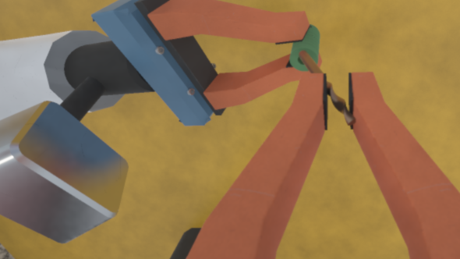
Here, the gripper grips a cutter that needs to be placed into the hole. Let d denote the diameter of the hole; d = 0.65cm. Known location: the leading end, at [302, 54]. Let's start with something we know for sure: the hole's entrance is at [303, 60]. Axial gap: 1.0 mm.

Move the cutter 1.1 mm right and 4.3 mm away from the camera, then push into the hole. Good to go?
No. Swing the cutter's tail end 23° left and 8° away from the camera, pivoting on its leading end. Then make that move, and slide it straight in.
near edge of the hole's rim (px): [304, 55]
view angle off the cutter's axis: 34°
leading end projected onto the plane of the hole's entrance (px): [302, 53]
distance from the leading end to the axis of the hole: 4.5 mm
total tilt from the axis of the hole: 25°
